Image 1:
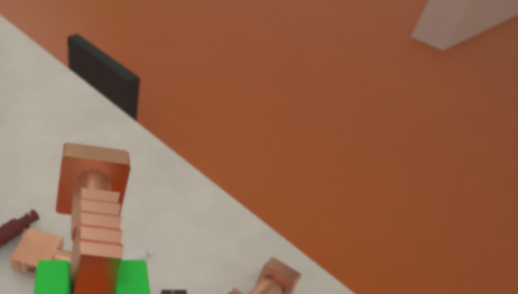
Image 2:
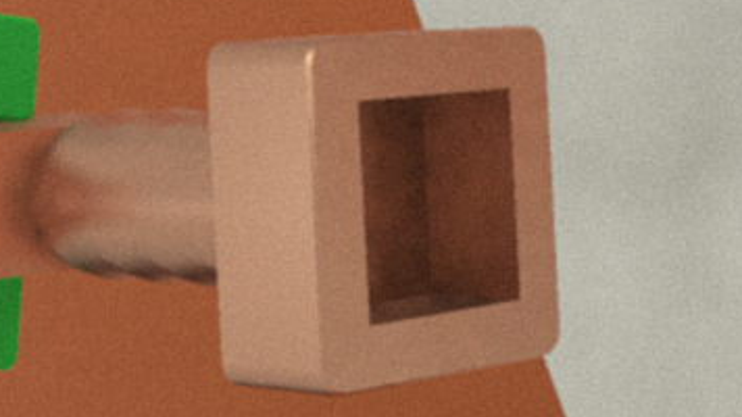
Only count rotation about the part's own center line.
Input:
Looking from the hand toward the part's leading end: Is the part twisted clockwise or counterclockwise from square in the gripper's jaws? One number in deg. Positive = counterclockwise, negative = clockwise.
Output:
-9
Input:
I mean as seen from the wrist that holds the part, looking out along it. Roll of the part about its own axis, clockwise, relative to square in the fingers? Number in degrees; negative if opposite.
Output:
9
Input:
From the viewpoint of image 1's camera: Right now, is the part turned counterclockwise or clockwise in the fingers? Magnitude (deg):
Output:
9° clockwise
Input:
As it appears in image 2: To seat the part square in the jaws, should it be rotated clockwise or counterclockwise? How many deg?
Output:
9° clockwise
